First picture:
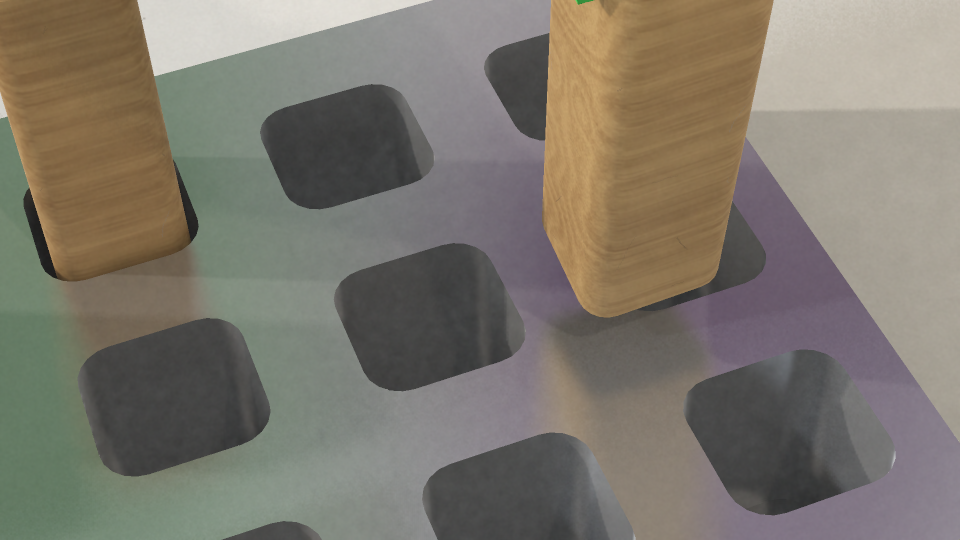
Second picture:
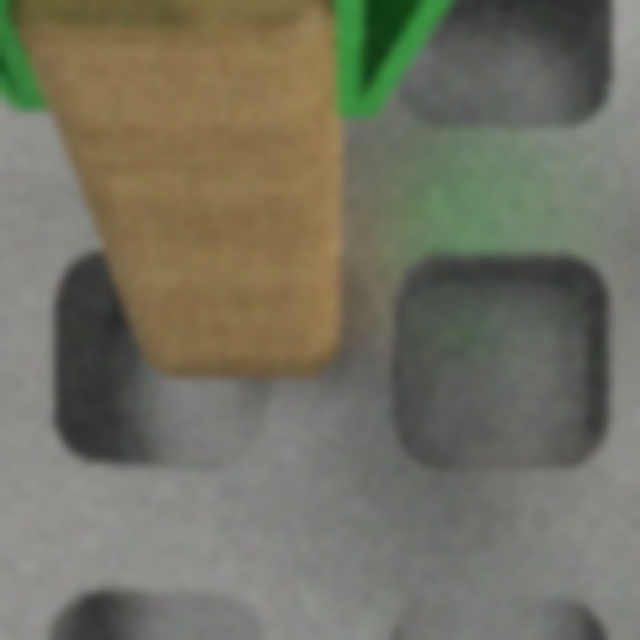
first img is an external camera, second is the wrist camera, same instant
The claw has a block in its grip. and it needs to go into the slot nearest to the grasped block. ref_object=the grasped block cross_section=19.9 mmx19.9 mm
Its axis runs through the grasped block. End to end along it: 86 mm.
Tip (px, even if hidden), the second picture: (242, 286)
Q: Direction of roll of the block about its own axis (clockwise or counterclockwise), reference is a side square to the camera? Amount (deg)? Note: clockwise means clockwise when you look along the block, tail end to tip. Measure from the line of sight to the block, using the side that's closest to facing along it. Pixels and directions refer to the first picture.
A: 29° counterclockwise
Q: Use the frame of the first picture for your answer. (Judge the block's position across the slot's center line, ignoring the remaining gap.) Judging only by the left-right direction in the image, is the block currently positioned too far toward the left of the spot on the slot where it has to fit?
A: Yes
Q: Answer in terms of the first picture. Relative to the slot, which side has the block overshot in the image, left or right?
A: Left
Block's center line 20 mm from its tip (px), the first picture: (639, 162)
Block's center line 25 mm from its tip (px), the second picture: (228, 208)
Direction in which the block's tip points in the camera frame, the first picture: [0.01, 0.50, 0.86]
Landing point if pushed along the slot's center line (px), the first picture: (627, 292)
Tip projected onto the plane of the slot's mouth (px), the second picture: (251, 294)
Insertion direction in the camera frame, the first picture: [0.04, 0.67, 0.74]
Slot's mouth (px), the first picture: (669, 239)
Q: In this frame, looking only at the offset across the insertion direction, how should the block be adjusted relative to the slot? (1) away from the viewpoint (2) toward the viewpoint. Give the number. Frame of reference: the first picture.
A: 1
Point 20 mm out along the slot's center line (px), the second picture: (131, 348)
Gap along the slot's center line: 9.9 mm
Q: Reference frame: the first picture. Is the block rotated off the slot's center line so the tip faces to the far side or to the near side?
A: Far side
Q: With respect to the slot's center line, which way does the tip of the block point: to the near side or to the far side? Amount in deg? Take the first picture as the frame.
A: 12° to the far side
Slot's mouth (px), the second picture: (160, 357)
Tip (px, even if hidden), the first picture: (629, 244)
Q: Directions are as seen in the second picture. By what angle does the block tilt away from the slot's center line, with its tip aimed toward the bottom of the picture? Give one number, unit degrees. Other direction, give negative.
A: +12
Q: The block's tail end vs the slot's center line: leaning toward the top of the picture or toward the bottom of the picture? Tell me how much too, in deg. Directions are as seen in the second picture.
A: 12° up
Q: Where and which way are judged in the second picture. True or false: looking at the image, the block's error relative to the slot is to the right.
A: True
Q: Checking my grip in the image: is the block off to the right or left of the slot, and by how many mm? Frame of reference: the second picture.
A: Right, 9.7 mm
